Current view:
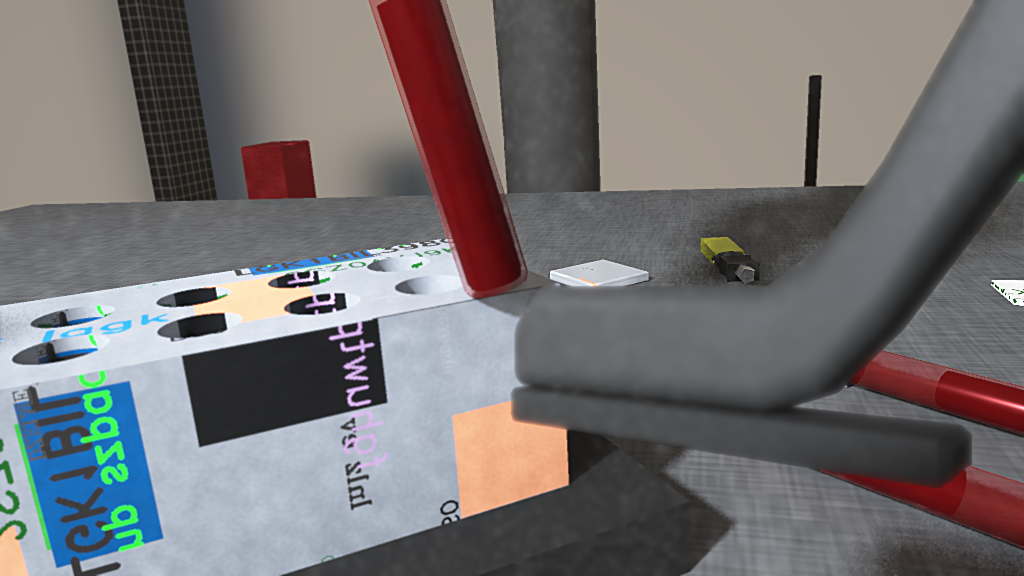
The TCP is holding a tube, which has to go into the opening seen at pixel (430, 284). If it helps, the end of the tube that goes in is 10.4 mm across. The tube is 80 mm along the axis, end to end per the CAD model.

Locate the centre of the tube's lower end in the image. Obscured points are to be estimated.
[497, 286]

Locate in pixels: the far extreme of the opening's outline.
[430, 275]

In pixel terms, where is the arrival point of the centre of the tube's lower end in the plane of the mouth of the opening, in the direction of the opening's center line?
[498, 295]

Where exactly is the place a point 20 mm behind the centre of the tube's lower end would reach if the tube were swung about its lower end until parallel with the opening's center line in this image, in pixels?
[489, 157]

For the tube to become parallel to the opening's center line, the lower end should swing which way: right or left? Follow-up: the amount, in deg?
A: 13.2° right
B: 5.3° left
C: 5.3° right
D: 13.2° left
D

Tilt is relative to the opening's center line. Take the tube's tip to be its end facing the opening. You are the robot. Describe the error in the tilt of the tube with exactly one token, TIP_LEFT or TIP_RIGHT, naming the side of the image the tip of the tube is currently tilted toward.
TIP_RIGHT

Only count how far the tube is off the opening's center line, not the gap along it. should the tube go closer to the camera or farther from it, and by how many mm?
farther from the camera, 9.9 mm

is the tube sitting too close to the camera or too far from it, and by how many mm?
too close to the camera, 9.9 mm

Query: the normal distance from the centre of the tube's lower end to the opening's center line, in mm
14.7
